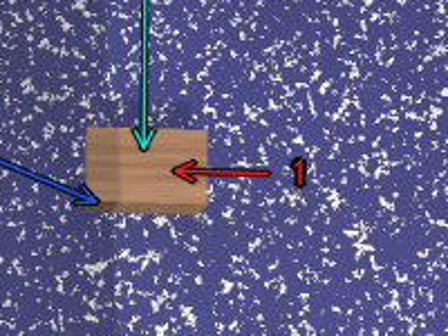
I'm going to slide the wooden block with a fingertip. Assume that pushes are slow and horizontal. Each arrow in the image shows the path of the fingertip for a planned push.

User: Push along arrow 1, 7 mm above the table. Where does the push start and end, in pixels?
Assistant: From (267, 173) to (175, 171)

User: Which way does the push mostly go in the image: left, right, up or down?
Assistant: left

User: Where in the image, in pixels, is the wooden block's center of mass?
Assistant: (143, 171)

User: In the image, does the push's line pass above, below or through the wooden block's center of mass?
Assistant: Through it

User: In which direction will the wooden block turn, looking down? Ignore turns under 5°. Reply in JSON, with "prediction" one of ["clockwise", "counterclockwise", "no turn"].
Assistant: {"prediction": "no turn"}
